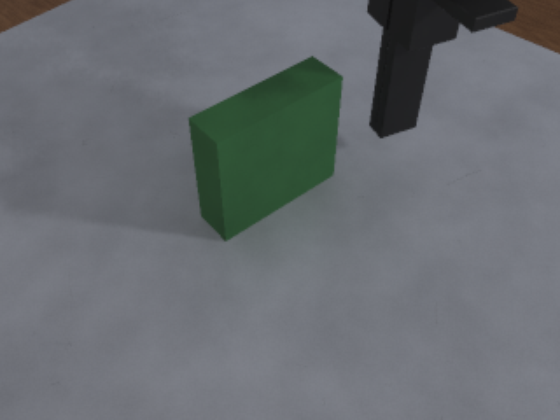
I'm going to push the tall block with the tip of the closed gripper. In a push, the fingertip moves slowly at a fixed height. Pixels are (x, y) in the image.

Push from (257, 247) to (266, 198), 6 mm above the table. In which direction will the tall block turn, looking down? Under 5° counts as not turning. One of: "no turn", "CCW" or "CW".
CW
